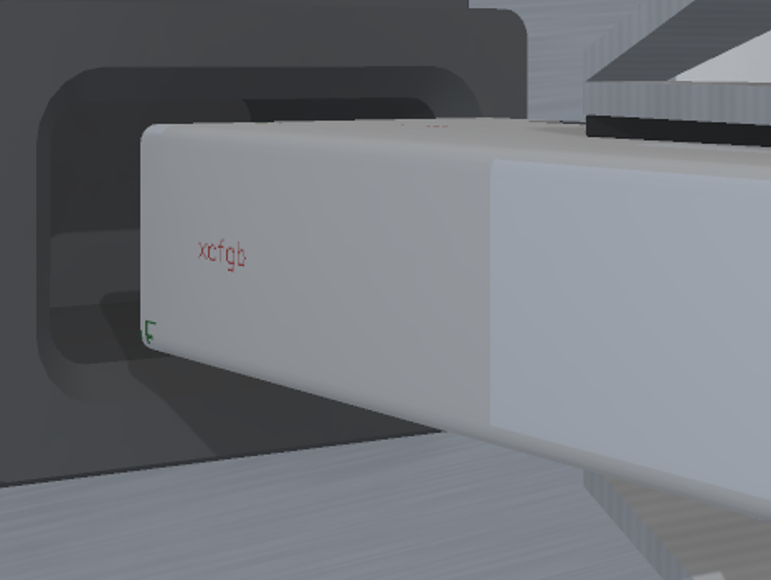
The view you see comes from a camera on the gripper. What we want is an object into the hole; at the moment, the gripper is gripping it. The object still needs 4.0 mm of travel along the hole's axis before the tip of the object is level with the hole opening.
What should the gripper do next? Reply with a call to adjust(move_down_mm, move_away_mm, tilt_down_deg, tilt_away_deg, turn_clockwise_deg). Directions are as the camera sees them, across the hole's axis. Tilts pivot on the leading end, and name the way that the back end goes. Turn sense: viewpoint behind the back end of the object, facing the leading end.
adjust(0.4, -0.2, 0, 0, 0)
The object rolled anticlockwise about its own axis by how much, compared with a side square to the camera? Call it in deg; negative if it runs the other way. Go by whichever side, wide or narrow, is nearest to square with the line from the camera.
9
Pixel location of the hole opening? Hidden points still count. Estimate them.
(276, 226)
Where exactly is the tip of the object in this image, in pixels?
(322, 225)
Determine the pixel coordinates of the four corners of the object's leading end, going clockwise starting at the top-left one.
(144, 137), (482, 129), (482, 305), (144, 333)
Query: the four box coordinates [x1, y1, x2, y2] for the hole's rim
[67, 97, 460, 373]
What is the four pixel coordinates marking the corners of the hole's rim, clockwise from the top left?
(67, 102), (460, 97), (460, 336), (67, 373)
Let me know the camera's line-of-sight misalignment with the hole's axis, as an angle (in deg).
37°
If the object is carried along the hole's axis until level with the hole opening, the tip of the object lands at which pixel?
(280, 219)
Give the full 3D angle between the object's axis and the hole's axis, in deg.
0°
